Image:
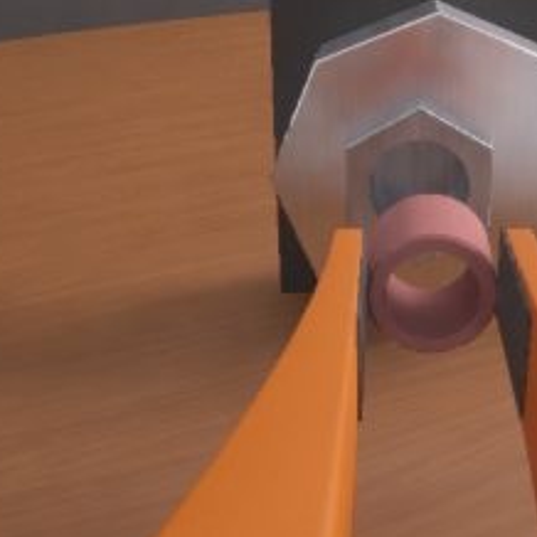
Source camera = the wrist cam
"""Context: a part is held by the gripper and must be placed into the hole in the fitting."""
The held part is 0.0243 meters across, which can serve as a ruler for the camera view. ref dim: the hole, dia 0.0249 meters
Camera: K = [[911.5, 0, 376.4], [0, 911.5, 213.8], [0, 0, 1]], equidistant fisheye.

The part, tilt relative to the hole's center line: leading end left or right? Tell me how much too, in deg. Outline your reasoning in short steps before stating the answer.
Leading end at [428, 250]
20 mm back along its center line: [432, 293]
If it were straight, that would be at [433, 293]
The difference has a component of 0.5 px left
At about 5.48 px/mm, that's 0.5 / 5.48 = 0.1 mm
Its rear end leans asin(0.1 / 20) = 0° that way
Answer: 0°
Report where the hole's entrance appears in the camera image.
[419, 188]
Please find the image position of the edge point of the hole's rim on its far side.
[424, 235]
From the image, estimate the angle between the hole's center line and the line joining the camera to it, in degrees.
19°
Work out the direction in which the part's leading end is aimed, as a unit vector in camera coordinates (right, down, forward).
[0.02, -0.35, 0.93]
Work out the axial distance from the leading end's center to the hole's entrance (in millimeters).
40.7 mm
